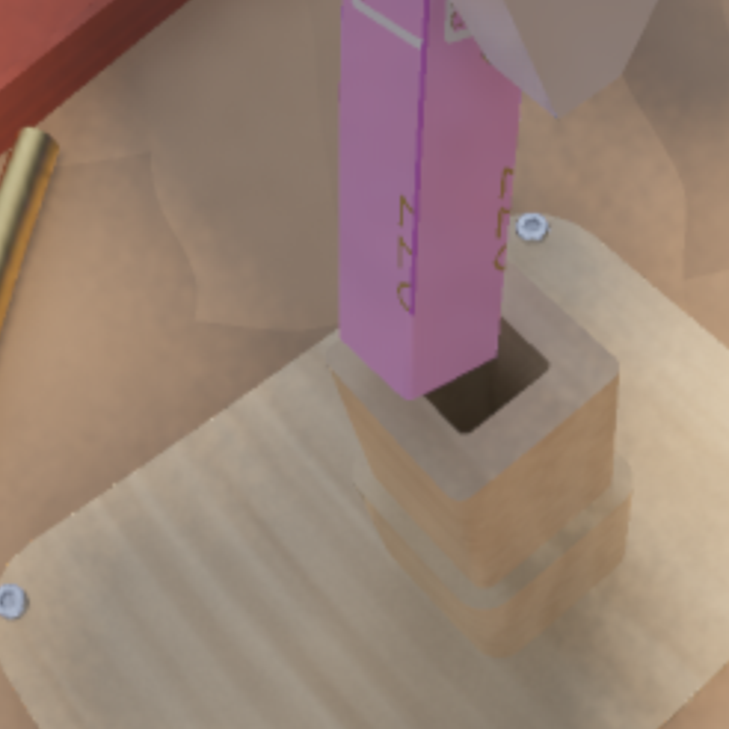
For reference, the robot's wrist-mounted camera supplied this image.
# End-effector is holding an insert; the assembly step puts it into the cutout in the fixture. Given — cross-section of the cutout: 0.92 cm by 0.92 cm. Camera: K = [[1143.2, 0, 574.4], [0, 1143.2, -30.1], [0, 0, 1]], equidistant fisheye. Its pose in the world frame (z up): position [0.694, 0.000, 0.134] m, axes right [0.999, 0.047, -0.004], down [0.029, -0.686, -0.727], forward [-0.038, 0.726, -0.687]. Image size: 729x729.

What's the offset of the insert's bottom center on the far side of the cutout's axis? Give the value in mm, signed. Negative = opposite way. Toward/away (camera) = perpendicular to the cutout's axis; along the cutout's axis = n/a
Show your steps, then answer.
Bottom at (418, 345), cutout at (470, 363)
Gap along the axis ≈ 2.3 mm
Pushed straight in, it lands at (421, 358)
Its miss has a component of 13.8 px away from the camera
Scale that way ≈ 11.15 px/mm
Offset = 13.8 / 11.15 = 1.2 mm
Answer: 1.2
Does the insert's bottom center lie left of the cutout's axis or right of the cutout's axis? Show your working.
Bottom at (418, 345), cutout at (470, 363)
Gap along the axis ≈ 2.3 mm
Pushed straight in, it lands at (421, 358)
Its miss has a component of 47.2 px left
Scale that way ≈ 12.73 px/mm
Offset = 47.2 / 12.73 = 3.7 mm
Answer: left
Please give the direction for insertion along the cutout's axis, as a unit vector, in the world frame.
[0.00, 0.00, -1.00]
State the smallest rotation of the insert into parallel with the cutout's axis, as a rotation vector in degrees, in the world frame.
[21, -6, 0]
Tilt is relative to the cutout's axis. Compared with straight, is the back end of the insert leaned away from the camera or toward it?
Away from the camera
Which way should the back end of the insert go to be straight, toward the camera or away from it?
Toward the camera, by 18°.
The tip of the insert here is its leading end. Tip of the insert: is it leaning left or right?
Left.
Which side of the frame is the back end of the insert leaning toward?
Right
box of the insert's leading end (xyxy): [336, 294, 500, 402]
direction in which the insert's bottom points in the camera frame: [-0.11, 0.91, 0.39]
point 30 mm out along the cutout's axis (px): (430, 124)
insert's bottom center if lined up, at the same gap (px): (468, 349)
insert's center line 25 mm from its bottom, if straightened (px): (371, 148)
